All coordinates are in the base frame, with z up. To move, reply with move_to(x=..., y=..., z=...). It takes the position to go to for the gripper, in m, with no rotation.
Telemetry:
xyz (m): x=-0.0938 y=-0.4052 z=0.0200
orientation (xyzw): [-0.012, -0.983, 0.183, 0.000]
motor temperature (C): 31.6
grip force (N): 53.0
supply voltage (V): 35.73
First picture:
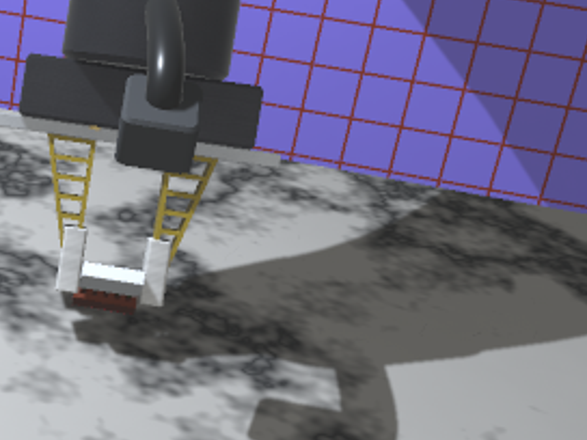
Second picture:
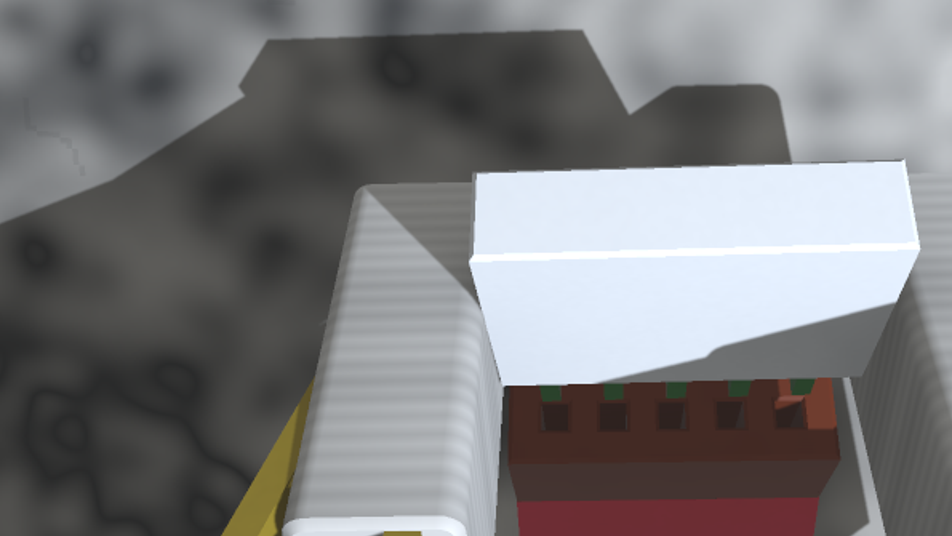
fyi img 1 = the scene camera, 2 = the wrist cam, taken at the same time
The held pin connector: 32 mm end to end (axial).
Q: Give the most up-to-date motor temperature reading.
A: 31.6 C
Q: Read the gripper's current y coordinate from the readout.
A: -0.4052
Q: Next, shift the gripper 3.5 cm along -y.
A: move_to(x=-0.0938, y=-0.4402, z=0.0200)
